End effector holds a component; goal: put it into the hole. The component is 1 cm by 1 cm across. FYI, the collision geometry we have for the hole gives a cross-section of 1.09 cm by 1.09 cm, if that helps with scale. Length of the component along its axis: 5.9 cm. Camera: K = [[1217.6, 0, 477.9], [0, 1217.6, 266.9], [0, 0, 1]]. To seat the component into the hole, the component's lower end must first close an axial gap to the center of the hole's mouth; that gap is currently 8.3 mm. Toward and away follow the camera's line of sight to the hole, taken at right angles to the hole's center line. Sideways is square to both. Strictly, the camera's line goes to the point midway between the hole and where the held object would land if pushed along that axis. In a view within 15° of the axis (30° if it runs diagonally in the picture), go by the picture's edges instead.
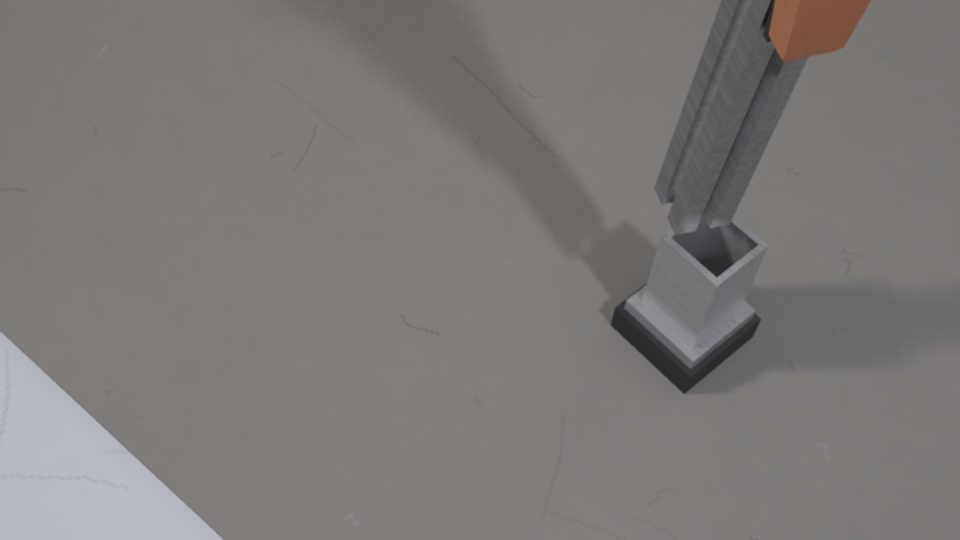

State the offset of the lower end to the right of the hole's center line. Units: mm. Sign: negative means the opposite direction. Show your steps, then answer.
Lower end at (691, 205), hole at (714, 241)
Gap along the axis ≈ 8.3 mm
Pushed straight in, it lands at (682, 234)
Its miss has a component of 32.8 px to the left
Scale that way ≈ 5.81 px/mm
Offset = 32.8 / 5.81 = 5.6 mm
Answer: -5.6
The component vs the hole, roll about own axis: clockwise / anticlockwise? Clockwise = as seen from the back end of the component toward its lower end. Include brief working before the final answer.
Across its lower end, its midline runs from (664, 211) to (718, 200)
Matched to the hole, that would run from (671, 220) to (711, 190)
So it's rolled about 25° clockwise
Answer: Clockwise
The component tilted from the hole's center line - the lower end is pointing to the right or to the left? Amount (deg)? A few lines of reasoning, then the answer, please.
Lower end at (691, 205)
30 mm back along its center line: (739, 90)
If it were straight, that would be at (731, 84)
The difference has a component of 9.7 px to the right
At about 6.81 px/mm, that's 9.7 / 6.81 = 1.4 mm
Its back end leans asin(1.4 / 30) = 3° that way, so its lower end points to the left
Answer: Left, 3°
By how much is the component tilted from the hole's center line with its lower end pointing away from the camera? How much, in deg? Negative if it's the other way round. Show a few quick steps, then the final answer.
Lower end at (691, 205)
30 mm back along its center line: (739, 90)
If it were straight, that would be at (731, 84)
The difference has a component of 3.2 px nearer to the camera
At about 4.89 px/mm, that's 3.2 / 4.89 = 0.7 mm
Its back end leans asin(0.7 / 30) = 1° that way, so its lower end points further from the camera
Answer: 1
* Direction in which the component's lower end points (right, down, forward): [-0.09, 0.53, 0.85]
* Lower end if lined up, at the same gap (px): (725, 213)
